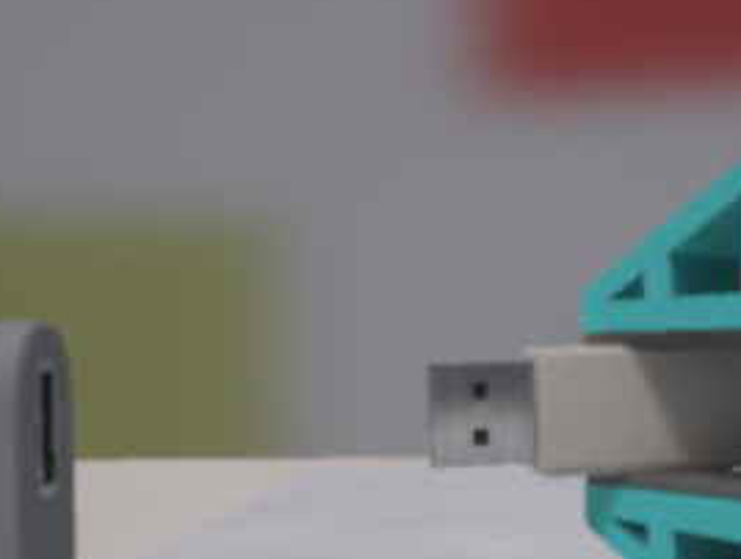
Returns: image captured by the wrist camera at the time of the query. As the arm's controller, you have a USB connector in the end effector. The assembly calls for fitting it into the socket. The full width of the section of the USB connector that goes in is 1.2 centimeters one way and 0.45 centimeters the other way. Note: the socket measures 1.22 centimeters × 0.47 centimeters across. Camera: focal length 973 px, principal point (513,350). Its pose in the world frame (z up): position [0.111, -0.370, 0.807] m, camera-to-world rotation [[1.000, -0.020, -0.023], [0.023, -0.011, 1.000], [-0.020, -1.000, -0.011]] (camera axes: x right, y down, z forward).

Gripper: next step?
It's lined up and straight, so slide it straight in.

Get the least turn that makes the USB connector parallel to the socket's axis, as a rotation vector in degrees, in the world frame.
[0, 0, 0]

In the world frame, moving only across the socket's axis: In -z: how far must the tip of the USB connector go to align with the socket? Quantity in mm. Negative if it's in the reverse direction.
0

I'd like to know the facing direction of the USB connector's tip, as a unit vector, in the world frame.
[-0.98, -0.20, 0.00]
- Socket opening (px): (47,427)
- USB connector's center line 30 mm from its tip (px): (677,405)
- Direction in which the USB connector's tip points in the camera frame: [-0.98, 0.03, -0.18]

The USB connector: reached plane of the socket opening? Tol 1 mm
No
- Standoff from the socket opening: 41 mm
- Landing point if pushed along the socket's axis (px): (47,427)
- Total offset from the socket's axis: 0 mm
